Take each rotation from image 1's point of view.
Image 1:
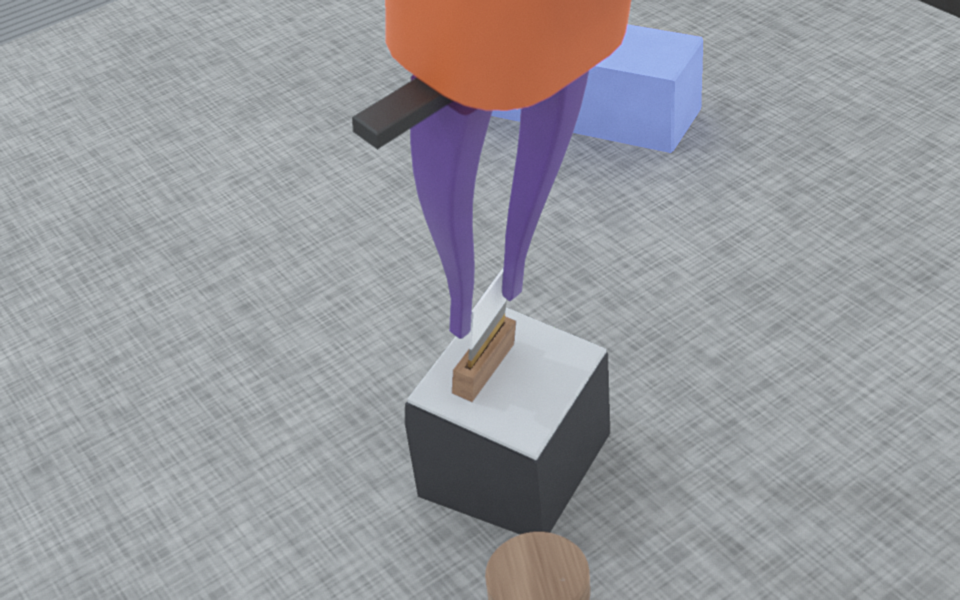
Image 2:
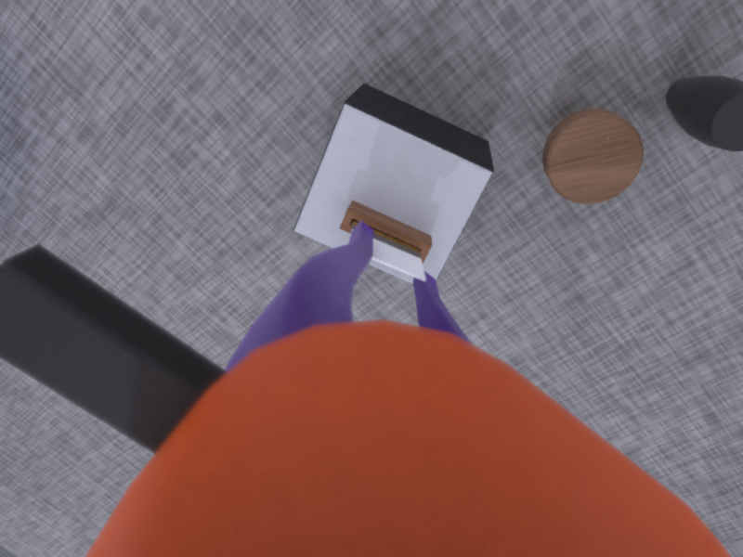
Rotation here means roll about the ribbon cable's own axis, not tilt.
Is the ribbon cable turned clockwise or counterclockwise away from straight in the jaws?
counterclockwise
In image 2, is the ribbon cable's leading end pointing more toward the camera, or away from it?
away
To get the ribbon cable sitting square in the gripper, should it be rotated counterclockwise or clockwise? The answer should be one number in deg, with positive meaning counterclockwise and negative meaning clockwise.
-15
